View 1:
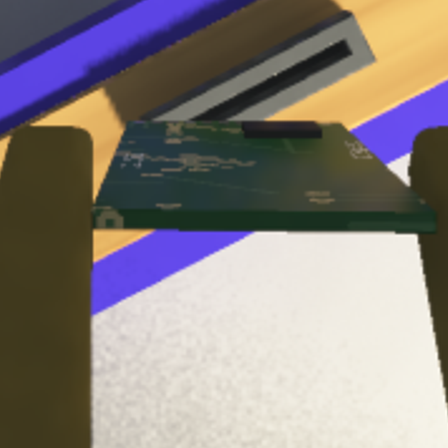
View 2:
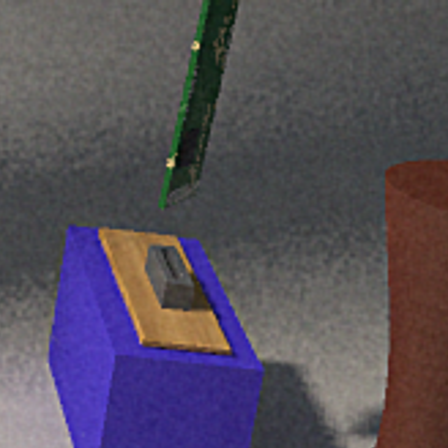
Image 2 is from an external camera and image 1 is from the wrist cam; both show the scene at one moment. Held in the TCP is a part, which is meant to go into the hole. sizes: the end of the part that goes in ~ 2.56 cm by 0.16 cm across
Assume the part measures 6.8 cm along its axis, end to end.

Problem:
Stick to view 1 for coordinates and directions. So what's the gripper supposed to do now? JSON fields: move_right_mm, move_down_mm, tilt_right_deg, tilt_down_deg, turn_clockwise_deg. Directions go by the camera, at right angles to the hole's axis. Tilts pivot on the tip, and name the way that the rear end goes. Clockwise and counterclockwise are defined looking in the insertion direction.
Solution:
{"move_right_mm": 4.7, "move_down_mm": -2.7, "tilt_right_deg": 4, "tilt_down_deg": 2, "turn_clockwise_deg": -28}

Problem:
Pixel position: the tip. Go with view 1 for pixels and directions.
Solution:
(233, 127)

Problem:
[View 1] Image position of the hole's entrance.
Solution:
(259, 92)

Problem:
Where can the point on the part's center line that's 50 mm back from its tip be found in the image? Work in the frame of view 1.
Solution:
(251, 186)

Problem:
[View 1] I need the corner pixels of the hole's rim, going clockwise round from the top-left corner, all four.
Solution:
(166, 131), (344, 38), (351, 53), (174, 145)

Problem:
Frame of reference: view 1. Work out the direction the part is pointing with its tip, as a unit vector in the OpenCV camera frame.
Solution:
[0.06, -0.09, 0.99]

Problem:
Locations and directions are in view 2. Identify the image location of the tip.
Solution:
(177, 201)

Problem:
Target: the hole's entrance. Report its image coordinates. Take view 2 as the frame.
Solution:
(171, 263)

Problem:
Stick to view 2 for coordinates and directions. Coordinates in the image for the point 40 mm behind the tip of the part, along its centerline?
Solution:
(212, 42)

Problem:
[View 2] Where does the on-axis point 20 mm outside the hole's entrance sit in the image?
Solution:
(185, 185)

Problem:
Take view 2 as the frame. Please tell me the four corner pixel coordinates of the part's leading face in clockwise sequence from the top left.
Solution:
(157, 207), (190, 193), (196, 195), (163, 209)

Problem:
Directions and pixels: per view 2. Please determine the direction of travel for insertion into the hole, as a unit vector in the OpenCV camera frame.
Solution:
[-0.14, 0.90, 0.42]

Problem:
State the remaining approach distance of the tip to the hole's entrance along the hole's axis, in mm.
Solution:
14 mm

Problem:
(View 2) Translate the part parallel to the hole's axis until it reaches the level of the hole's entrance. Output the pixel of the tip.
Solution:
(167, 256)

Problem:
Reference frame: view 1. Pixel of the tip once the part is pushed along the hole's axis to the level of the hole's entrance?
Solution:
(223, 113)
